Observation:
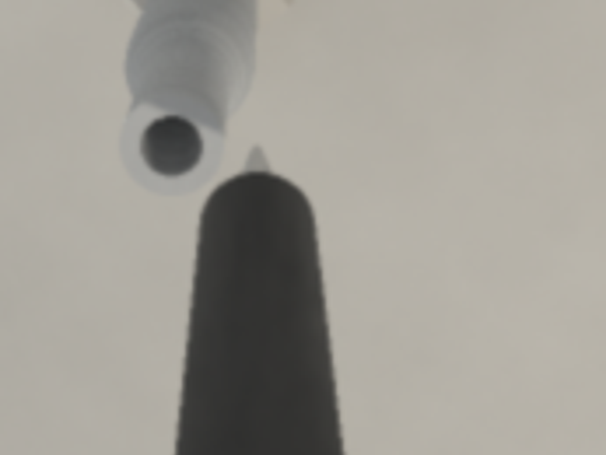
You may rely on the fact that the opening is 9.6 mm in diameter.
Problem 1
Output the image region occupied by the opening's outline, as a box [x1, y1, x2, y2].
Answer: [139, 115, 203, 176]
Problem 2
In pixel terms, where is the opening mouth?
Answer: (171, 146)
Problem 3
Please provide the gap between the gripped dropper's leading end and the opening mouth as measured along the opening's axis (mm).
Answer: 3.5
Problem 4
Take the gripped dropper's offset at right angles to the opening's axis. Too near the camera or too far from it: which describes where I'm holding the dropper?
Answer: Too near the camera.
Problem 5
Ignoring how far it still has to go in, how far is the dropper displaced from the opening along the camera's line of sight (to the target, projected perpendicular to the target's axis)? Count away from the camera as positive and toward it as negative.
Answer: -2.0 mm
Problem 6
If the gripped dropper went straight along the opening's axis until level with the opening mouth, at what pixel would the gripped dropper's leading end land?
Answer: (256, 144)
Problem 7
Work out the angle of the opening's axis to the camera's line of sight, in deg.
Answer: 17
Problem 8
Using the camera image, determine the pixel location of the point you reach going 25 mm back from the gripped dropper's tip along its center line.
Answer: (257, 207)
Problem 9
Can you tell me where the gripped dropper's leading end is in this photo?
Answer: (256, 150)
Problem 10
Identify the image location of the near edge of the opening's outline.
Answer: (175, 115)
